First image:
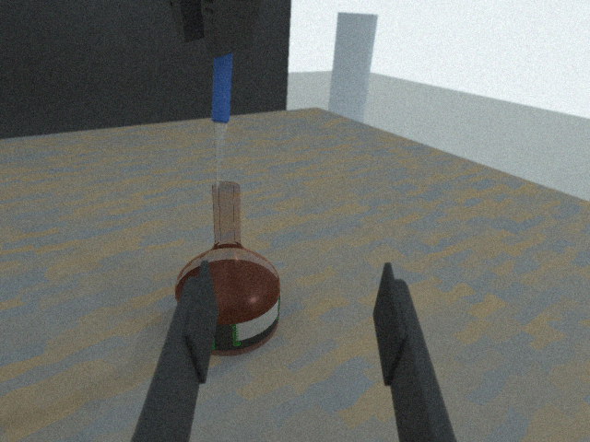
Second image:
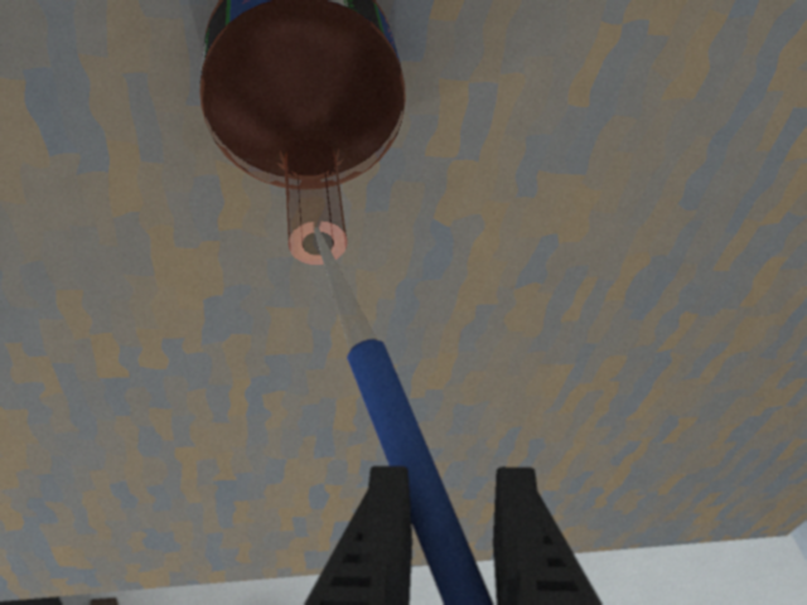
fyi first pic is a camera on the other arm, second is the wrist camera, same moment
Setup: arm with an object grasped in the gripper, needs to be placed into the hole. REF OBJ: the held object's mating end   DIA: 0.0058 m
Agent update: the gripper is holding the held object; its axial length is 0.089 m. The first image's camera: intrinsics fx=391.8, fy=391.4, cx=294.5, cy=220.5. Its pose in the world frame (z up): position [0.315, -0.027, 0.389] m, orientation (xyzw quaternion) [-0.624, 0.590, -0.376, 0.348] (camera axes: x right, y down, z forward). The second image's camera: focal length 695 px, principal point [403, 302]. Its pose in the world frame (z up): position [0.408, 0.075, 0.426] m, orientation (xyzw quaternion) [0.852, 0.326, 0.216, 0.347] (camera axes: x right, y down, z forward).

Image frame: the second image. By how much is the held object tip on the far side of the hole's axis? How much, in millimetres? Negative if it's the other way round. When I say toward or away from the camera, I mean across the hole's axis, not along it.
-4.5

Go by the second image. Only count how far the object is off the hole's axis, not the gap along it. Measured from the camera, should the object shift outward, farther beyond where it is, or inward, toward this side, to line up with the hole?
Outward

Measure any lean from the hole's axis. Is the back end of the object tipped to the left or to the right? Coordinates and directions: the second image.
right

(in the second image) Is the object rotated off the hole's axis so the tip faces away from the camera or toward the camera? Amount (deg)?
14.8° toward

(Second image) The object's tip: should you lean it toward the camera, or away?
away
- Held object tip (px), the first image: [217, 188]
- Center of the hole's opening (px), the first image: [226, 186]
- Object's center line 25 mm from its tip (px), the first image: [219, 130]
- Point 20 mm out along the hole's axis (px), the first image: [224, 143]
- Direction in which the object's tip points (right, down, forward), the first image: [-0.07, 0.99, 0.14]
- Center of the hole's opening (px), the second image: [318, 243]
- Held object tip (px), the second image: [316, 228]
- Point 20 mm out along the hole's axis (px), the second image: [324, 314]
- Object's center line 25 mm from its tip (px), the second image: [357, 331]
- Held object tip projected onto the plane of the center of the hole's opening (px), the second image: [316, 227]
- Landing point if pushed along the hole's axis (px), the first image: [217, 188]

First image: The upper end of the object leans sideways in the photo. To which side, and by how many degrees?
Right, 4.3°

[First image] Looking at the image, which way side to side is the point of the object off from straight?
Left
